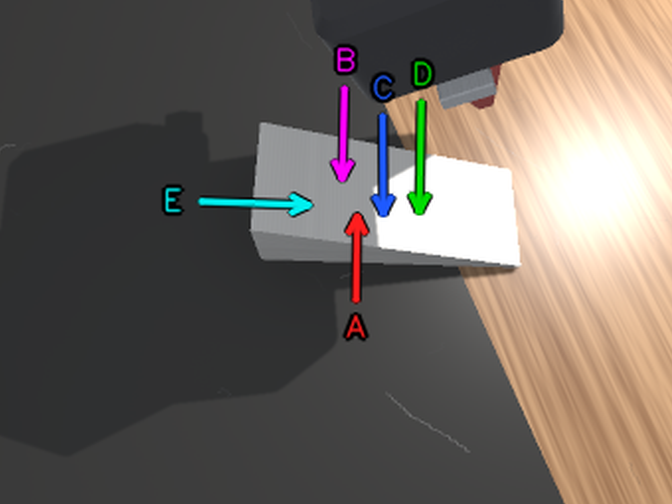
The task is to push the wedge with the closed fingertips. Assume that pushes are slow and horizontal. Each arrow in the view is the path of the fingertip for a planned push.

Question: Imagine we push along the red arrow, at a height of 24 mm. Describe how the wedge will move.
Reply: It slides along with almost no turn.
